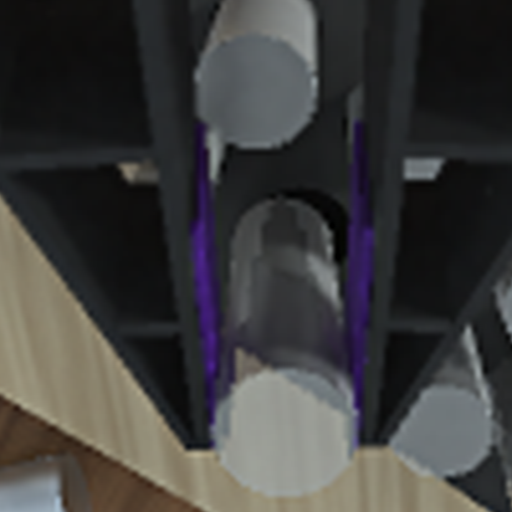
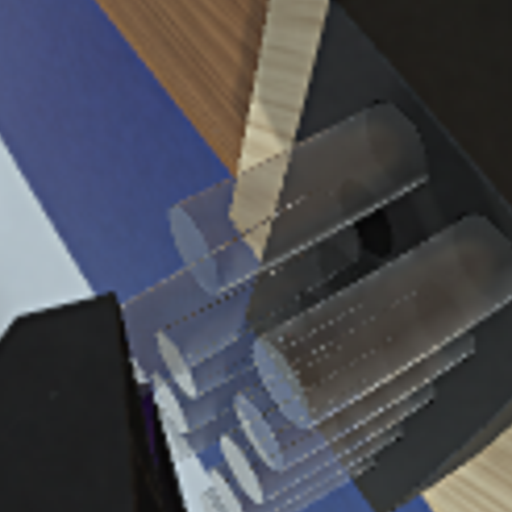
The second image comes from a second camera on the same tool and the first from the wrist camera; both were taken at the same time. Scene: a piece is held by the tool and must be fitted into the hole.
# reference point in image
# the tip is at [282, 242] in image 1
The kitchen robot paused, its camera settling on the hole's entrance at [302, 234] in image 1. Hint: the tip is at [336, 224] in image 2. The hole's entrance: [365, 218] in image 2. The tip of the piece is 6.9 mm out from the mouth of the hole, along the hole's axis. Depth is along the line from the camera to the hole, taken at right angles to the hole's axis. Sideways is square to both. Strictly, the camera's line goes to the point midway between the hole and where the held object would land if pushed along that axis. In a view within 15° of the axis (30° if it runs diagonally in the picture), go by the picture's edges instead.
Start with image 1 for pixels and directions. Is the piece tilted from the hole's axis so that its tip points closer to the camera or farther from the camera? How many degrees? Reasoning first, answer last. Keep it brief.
Tip at [282, 242]
50 mm back along its center line: [284, 364]
If it were straight, that would be at [273, 397]
The difference has a component of 33.0 px closer to the camera
At about 7.5 px/mm, that's 33.0 / 7.5 = 4.4 mm
Its rear end leans asin(4.4 / 50) = 5° that way, so its tip points farther from the camera
Final answer: Farther, 5°

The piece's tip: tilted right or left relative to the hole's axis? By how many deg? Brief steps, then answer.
Tip at [282, 242]
50 mm back along its center line: [284, 364]
If it were straight, that would be at [273, 397]
The difference has a component of 9.4 px right
At about 8.61 px/mm, that's 9.4 / 8.61 = 1.1 mm
Its rear end leans asin(1.1 / 50) = 1° that way, so its tip points left
Final answer: Left, 1°

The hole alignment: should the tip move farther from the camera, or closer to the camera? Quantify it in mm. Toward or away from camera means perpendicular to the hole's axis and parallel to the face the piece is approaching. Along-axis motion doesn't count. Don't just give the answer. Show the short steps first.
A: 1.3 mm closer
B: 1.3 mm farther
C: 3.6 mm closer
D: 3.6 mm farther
Image 1: tip at [282, 242], hole at [302, 234]
Image 2: tip at [336, 224], hole at [365, 218]
Let g be the gap along the axis, d the offset away from image 1's camera, and s the offset to the right in image 1
s ≈ -3.0 mm
In image 1 it looks 1.2 mm out along the axis: 0.36 g + 0.93 d + 0.02 s = 1.2
In image 2 it looks 4.9 mm out along the axis: 0.9 g + 0.35 d + 0.26 s = 4.9
Solving: g = 6.8 mm, d = -1.3 mm
Final answer: B
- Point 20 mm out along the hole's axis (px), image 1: [301, 284]
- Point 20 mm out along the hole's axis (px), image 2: [273, 268]
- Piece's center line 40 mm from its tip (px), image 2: [147, 341]
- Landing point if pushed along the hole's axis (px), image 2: [367, 207]
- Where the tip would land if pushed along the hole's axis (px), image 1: [283, 226]

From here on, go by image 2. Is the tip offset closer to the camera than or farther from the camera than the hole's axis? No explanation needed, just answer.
Closer

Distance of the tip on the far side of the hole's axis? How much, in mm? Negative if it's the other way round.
-2.9
